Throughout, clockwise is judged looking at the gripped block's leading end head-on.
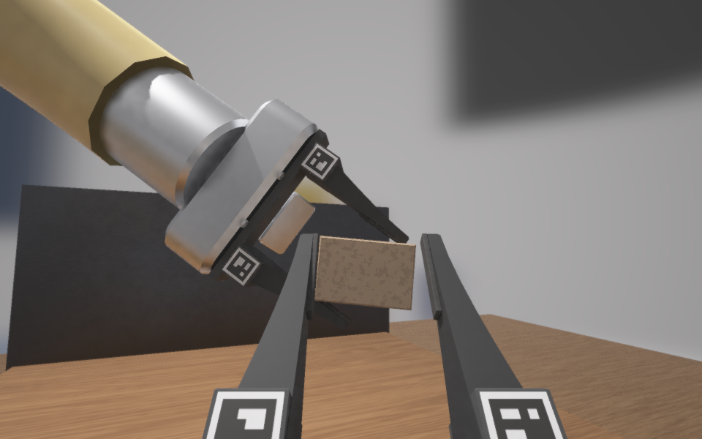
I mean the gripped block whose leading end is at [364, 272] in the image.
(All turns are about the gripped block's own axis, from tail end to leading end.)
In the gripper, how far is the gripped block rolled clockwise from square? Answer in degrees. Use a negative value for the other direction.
-30.7
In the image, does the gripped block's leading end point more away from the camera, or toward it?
Toward
